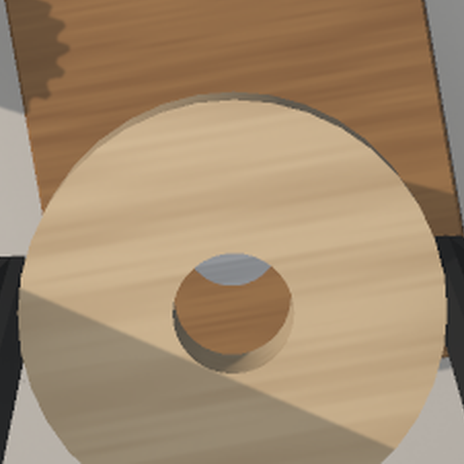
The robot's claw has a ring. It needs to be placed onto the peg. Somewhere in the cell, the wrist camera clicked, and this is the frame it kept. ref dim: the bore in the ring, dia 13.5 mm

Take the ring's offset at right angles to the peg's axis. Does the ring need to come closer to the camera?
Yes.
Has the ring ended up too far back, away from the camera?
Yes
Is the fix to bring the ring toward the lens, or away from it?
Toward the lens, 4 mm.
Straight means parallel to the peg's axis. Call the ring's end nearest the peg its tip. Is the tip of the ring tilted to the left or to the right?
The tip is tilted to the left.
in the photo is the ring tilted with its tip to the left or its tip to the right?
left
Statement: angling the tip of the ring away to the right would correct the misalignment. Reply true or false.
true
